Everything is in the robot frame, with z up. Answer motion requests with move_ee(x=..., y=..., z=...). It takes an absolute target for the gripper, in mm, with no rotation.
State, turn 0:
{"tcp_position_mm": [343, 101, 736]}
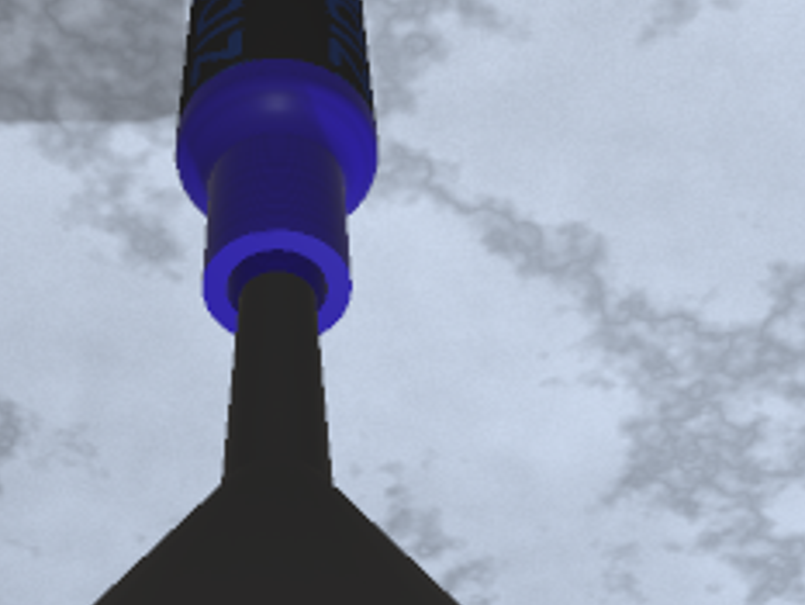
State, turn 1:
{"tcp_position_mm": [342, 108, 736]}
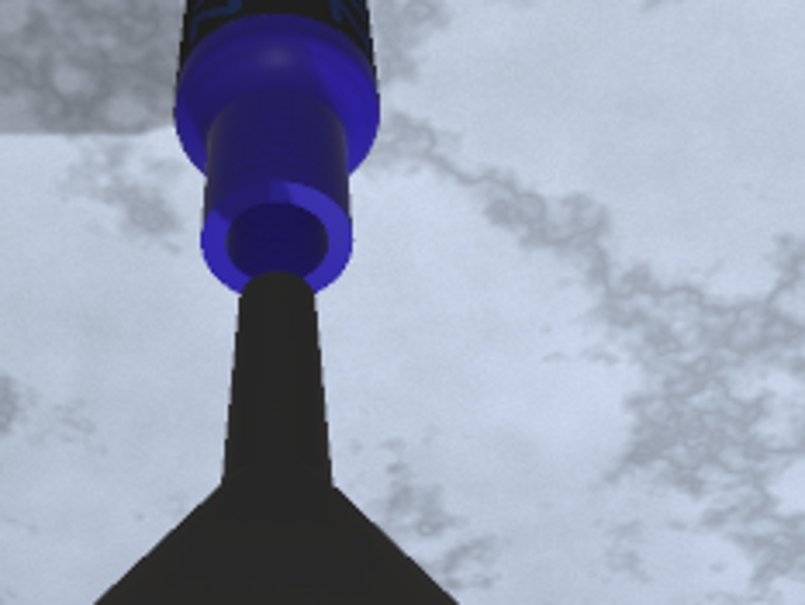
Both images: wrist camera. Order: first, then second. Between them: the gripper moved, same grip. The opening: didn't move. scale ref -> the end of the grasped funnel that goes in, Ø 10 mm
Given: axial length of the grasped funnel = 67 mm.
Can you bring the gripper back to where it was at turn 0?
move_ee(x=343, y=101, z=736)
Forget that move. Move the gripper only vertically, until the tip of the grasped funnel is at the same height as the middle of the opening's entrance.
move_ee(x=342, y=108, z=726)
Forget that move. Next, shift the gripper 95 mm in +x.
move_ee(x=437, y=108, z=736)
